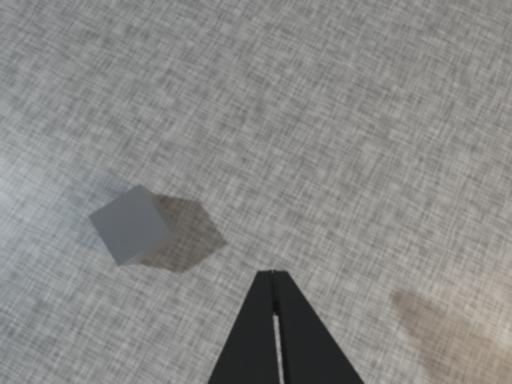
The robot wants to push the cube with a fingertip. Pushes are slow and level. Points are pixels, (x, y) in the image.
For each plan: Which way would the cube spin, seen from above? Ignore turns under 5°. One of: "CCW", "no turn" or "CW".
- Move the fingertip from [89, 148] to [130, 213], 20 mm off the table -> no turn
